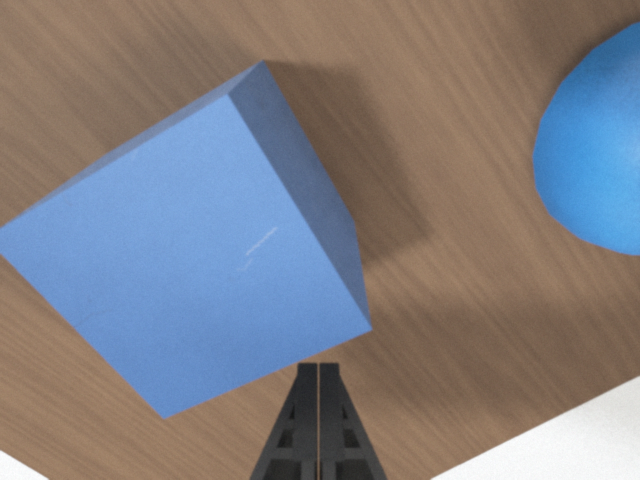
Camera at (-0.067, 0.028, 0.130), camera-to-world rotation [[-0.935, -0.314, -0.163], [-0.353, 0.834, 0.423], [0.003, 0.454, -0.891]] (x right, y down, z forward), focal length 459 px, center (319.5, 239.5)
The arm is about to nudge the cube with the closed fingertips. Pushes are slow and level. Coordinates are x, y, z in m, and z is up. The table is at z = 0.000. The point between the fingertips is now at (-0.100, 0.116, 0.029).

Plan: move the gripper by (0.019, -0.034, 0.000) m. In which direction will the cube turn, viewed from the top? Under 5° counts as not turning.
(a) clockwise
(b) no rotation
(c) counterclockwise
c
